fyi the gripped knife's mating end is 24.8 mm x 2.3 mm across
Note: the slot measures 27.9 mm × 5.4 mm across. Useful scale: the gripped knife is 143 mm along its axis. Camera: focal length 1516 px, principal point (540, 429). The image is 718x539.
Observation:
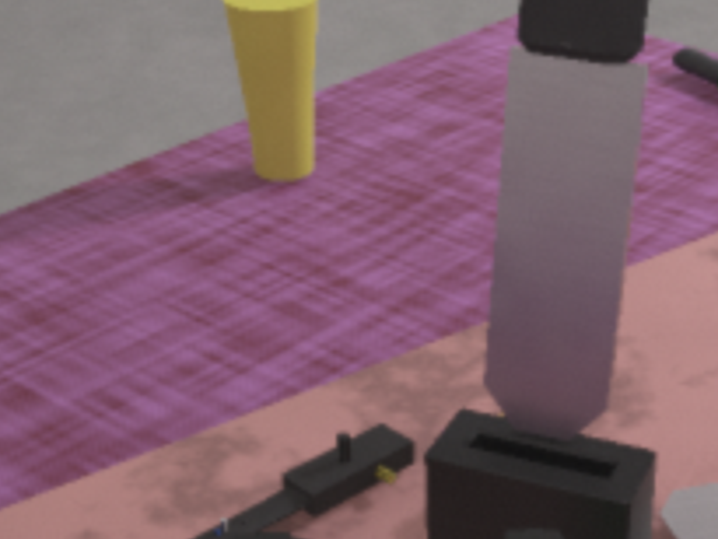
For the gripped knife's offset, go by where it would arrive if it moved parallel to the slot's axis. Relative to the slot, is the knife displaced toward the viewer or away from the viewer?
Away from the viewer
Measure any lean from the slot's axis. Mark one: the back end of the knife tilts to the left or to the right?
right
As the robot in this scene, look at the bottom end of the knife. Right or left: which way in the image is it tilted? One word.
left
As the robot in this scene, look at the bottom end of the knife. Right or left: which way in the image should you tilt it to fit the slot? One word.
right
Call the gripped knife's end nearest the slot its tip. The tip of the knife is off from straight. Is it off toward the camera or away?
toward
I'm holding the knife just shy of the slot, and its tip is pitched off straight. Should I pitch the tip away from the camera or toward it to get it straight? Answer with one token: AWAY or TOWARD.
AWAY
